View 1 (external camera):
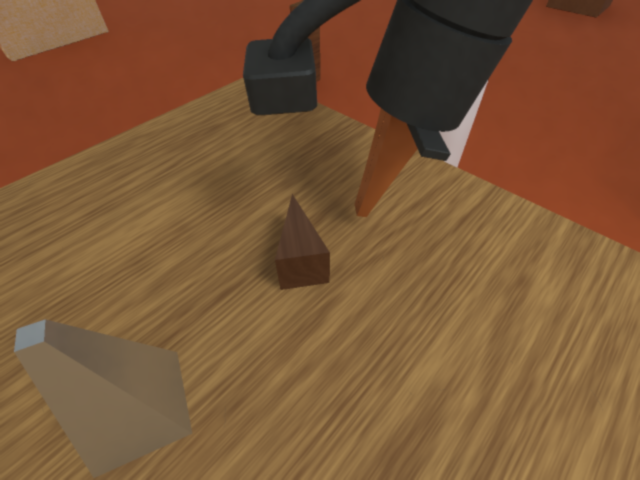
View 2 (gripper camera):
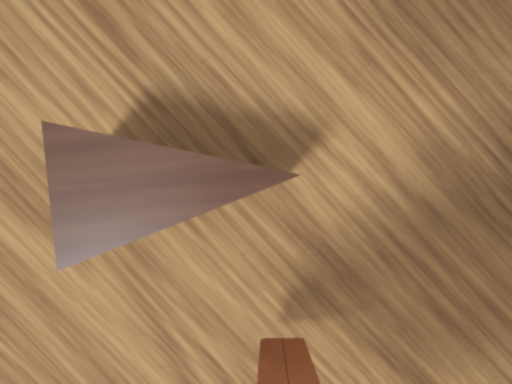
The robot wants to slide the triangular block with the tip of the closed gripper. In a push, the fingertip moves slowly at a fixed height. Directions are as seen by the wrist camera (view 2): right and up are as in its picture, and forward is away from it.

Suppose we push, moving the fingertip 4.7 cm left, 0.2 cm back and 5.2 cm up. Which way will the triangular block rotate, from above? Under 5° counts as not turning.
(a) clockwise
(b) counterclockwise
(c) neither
a

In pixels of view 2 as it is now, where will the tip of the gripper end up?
(139, 193)
